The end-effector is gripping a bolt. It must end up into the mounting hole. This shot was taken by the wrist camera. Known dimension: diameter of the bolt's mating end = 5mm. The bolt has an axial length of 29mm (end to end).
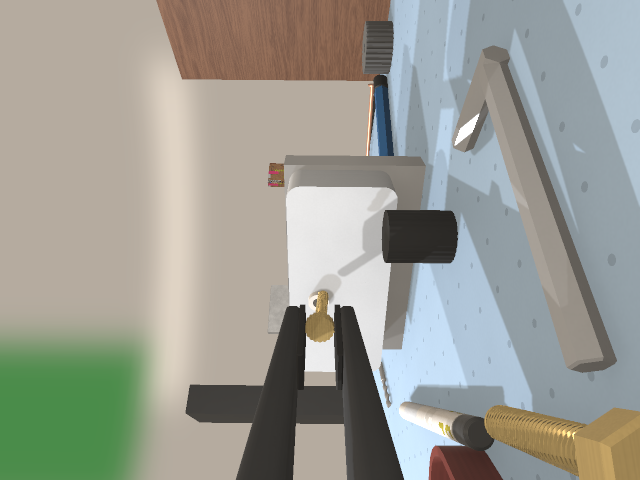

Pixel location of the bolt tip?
[323, 295]
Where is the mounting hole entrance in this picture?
[318, 303]
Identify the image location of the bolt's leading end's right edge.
[328, 295]
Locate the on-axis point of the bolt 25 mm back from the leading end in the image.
[320, 324]
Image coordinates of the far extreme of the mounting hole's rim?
[318, 307]
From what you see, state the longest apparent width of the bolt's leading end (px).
11 px
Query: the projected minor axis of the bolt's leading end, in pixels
9 px
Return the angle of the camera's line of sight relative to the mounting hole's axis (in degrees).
38°
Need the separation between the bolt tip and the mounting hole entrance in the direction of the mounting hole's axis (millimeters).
7 mm
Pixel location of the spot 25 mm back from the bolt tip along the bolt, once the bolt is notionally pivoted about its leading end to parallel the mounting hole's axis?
[323, 332]
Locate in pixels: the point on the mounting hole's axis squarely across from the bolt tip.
[318, 312]
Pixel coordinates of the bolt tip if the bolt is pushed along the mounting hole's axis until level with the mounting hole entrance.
[323, 285]
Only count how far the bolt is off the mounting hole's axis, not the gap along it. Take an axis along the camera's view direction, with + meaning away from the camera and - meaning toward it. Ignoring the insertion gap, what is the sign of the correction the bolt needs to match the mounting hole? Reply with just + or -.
+
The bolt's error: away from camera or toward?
Toward the camera.
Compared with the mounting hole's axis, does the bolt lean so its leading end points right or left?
right
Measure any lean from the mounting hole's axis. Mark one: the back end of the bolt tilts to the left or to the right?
left
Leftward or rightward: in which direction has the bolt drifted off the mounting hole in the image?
Rightward
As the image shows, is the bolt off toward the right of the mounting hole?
Yes
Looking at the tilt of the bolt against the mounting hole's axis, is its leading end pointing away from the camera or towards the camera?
away
